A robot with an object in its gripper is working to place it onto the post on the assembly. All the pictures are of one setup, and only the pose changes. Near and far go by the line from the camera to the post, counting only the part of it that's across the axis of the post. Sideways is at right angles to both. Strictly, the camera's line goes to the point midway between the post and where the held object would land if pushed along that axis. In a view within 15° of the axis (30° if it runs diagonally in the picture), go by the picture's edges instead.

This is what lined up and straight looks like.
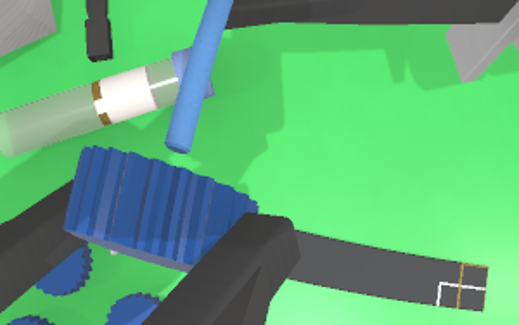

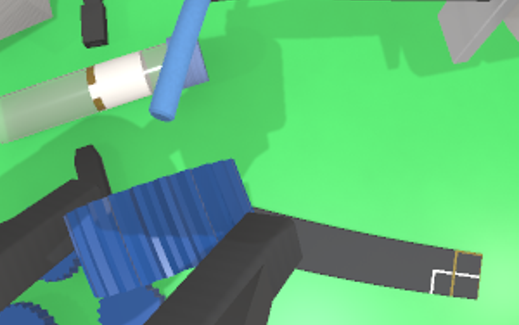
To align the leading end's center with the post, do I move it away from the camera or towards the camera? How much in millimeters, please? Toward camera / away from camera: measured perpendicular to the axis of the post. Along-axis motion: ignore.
towards, 1.2 mm
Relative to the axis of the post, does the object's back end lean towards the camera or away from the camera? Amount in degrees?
away, 4.2°
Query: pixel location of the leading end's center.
(149,188)
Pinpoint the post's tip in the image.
(160,117)

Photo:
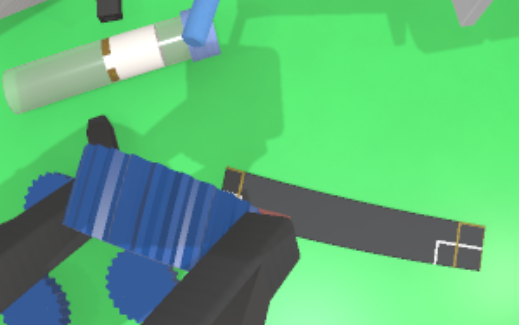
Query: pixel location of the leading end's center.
(171,183)
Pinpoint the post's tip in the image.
(192,42)

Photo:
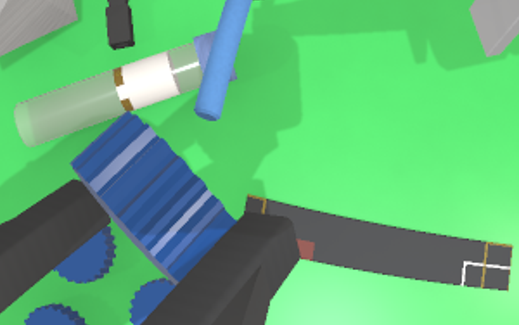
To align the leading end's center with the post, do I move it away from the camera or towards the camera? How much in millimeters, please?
towards, 3.4 mm
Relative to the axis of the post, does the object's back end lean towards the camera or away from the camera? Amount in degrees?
towards, 1.8°
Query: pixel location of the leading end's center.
(187,188)
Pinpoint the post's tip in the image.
(206,116)

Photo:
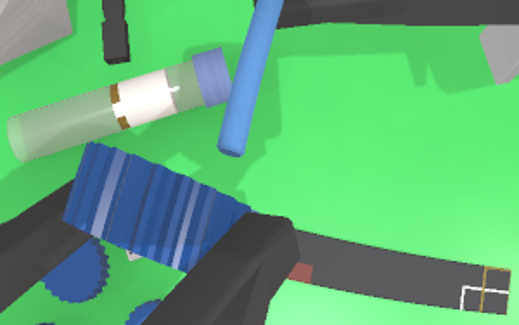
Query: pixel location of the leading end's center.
(172,183)
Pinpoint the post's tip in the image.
(229,153)

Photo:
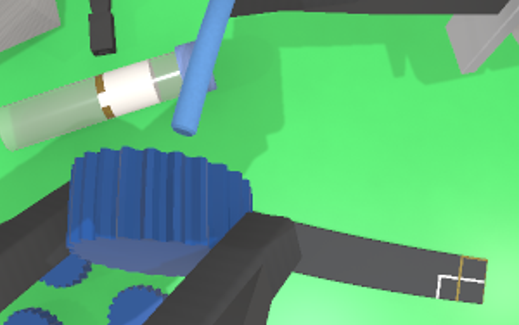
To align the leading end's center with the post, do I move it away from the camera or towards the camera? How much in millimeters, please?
away, 0.4 mm
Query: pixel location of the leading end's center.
(161,182)
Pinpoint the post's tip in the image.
(182,132)

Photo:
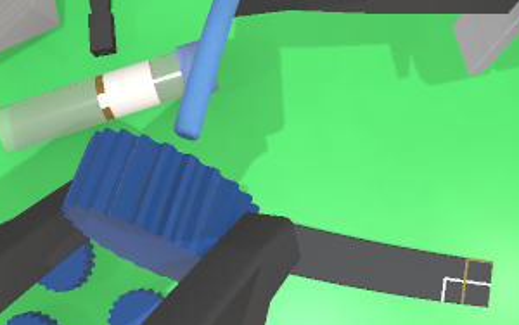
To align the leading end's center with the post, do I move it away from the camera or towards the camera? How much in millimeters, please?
towards, 3.6 mm
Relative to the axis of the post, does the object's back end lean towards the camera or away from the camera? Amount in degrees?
towards, 8.2°
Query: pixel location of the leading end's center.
(173,182)
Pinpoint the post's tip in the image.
(185,136)

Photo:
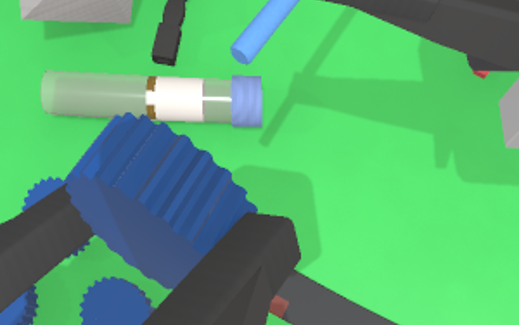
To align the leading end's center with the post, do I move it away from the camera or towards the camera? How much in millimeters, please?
towards, 4.9 mm
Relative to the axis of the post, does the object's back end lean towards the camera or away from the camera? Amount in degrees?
towards, 7.8°
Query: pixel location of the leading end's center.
(181,184)
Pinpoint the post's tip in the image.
(239,56)
